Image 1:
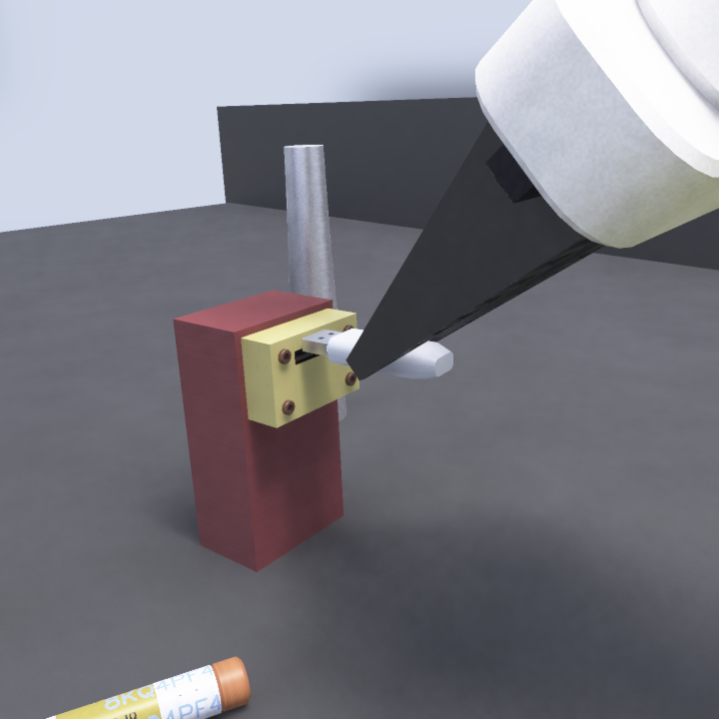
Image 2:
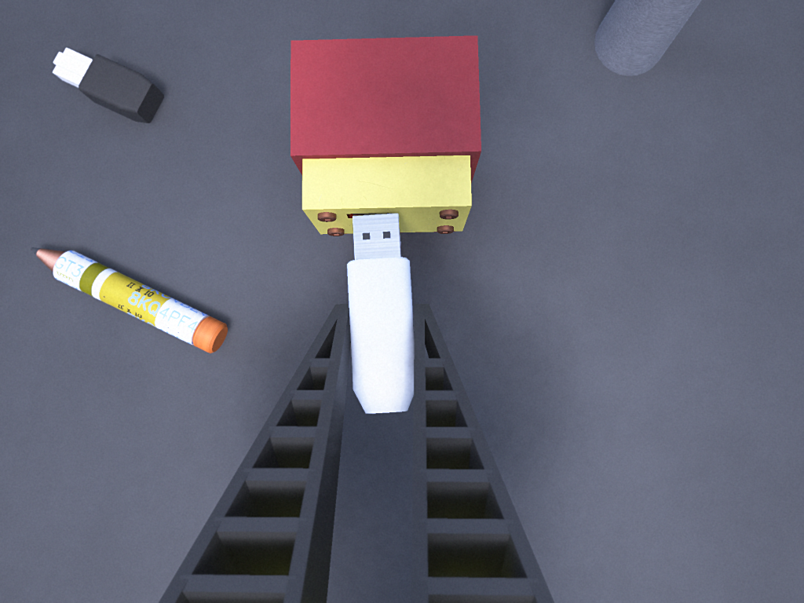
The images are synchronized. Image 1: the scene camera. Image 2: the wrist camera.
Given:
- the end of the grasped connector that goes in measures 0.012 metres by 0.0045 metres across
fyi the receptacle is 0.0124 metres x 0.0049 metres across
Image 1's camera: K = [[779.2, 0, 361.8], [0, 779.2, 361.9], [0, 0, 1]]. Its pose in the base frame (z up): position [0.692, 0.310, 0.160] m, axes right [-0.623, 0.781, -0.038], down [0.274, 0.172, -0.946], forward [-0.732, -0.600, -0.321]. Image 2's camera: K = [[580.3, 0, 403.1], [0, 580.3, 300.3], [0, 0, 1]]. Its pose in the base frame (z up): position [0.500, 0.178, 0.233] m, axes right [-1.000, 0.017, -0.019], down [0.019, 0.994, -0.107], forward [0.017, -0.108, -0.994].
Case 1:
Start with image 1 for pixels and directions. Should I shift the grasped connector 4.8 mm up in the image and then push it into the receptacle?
Not yet. That move goes the wrong way. Tilt the grasped connector's tail end 2 degrees towards the camera, pivoting on its tip. Shift the grasped connector 4.8 mm down in the image. Then push it straight in.
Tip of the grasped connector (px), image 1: [313, 340]
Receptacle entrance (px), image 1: [307, 353]
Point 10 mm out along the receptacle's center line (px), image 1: [329, 358]
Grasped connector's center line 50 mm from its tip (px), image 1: [442, 363]
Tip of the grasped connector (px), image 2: [376, 216]
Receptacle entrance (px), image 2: [370, 215]
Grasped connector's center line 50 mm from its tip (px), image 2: [386, 409]
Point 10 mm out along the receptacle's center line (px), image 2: [370, 252]
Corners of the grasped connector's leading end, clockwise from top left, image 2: [352, 215], [398, 212], [399, 216], [354, 219]
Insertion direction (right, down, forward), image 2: [-0.02, -0.99, 0.11]
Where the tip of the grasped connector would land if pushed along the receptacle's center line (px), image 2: [375, 211]
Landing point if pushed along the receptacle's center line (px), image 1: [310, 339]
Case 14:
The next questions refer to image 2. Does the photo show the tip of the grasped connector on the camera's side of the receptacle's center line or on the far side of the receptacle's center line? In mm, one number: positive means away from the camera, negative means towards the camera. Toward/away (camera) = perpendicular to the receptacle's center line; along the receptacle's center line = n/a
-4.5
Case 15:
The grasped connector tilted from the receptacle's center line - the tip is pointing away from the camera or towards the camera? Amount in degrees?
0 degrees
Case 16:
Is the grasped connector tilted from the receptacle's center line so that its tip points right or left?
Left
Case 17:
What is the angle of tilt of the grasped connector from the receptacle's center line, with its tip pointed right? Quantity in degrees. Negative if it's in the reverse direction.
-2
